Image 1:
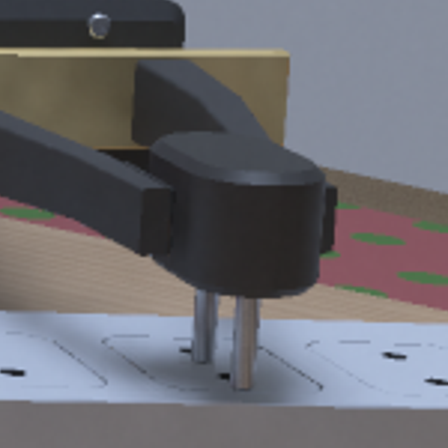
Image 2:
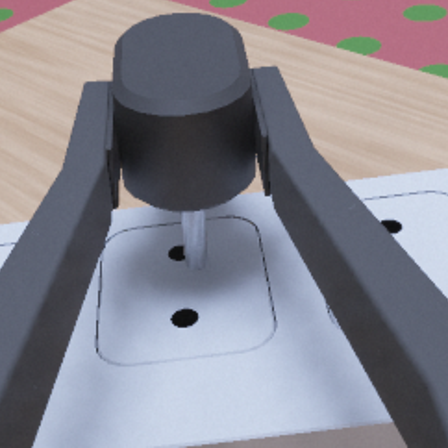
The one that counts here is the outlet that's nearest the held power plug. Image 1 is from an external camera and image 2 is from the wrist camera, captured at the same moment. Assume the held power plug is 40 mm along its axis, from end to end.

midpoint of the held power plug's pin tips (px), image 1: x=222, y=374
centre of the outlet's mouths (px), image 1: x=210, y=364
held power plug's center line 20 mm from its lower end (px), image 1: x=229, y=264
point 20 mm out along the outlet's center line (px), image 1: x=223, y=256
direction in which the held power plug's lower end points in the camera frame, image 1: [-0.06, 0.98, 0.18]
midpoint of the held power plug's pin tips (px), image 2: x=194, y=235
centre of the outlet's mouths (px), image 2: x=182, y=283
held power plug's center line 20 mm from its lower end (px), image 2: x=187, y=148
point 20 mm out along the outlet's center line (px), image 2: x=168, y=193
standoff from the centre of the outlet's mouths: 1 mm
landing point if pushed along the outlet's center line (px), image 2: x=195, y=240
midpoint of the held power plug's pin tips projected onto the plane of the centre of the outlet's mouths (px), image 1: x=221, y=381
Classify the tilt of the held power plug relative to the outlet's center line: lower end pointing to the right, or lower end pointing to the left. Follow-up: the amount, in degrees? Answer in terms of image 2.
left, 3 degrees
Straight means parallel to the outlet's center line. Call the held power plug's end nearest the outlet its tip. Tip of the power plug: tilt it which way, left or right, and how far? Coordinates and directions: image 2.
3° to the right
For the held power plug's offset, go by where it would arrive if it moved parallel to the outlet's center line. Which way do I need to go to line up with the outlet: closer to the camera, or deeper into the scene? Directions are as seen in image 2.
Closer to the camera.
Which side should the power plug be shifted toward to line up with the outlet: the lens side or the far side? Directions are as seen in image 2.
the lens side
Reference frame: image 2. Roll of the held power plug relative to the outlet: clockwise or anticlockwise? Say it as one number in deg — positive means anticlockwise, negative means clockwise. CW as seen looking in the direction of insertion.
0
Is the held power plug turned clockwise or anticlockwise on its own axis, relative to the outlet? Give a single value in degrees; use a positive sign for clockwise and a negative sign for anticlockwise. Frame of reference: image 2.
0
